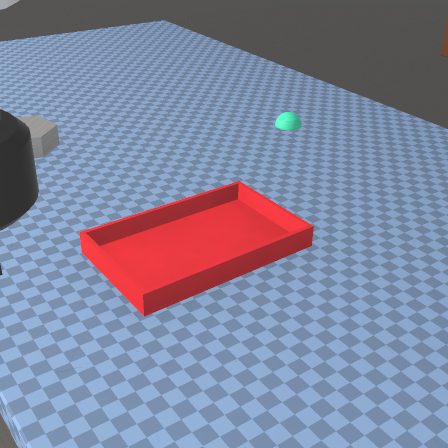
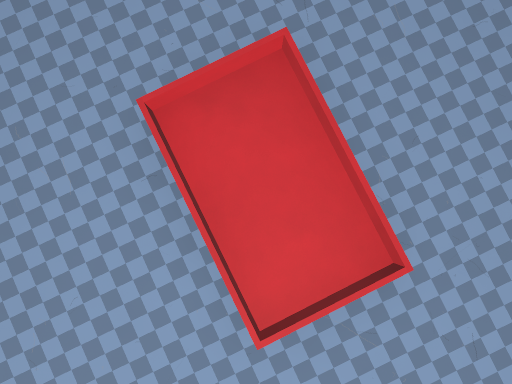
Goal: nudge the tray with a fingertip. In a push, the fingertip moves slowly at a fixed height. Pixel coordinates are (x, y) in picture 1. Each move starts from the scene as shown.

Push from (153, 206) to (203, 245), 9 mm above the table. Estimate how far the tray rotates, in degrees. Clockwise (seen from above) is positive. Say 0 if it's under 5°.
0

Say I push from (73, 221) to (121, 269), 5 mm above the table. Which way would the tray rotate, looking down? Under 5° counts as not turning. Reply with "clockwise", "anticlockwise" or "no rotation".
anticlockwise
